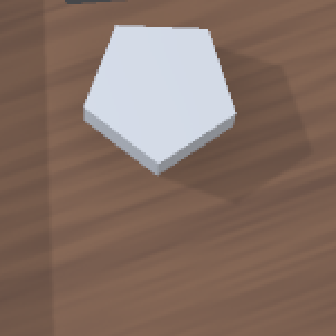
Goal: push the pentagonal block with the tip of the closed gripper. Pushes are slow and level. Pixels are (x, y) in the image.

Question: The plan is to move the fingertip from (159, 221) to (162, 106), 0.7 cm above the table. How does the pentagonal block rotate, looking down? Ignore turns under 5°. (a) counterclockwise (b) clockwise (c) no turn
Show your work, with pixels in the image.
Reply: In the image, it goes mostly up.
The center of mass is at (159, 93).
The push's line passes through the center of mass.
Pushing up, through the center of mass, slides it with almost no turn.
Answer: c
